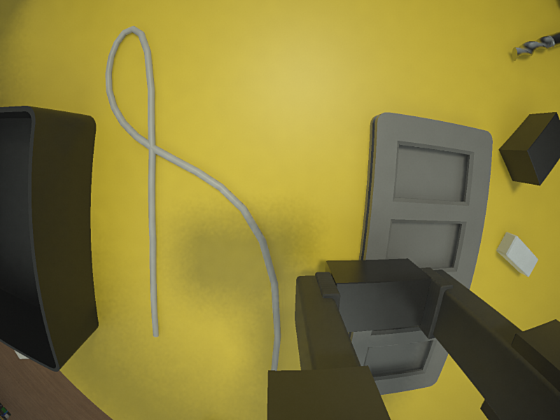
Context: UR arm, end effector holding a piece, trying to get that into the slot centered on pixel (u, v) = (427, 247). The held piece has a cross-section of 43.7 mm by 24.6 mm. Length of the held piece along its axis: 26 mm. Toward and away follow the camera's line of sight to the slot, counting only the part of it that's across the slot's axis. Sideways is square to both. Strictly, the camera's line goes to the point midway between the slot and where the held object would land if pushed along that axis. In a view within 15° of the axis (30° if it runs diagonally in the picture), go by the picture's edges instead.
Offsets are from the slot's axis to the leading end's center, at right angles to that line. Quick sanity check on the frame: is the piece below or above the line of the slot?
Below

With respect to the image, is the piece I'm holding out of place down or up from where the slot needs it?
down

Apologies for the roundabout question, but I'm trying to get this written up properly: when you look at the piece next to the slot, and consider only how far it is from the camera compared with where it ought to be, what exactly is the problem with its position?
It's too close to the camera

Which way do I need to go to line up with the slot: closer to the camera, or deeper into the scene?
Deeper into the scene.

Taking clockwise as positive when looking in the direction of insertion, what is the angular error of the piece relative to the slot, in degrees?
-1.6°
